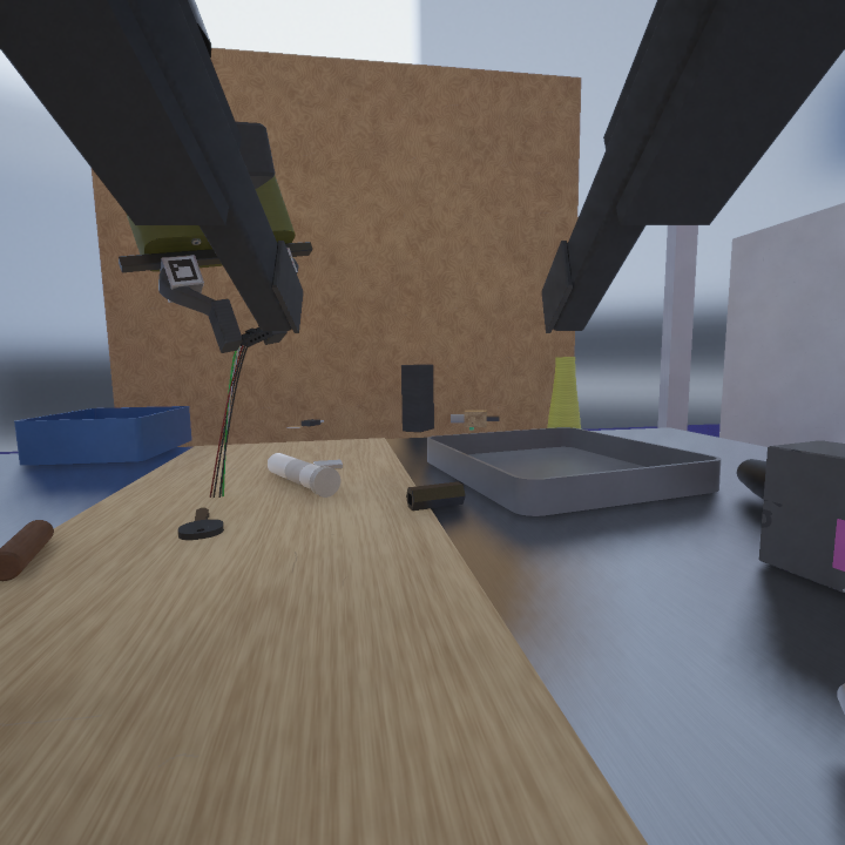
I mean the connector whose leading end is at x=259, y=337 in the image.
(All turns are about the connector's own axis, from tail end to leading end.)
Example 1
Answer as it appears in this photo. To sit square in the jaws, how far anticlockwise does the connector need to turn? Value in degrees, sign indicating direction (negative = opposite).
-15
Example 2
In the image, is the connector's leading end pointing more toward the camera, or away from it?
toward
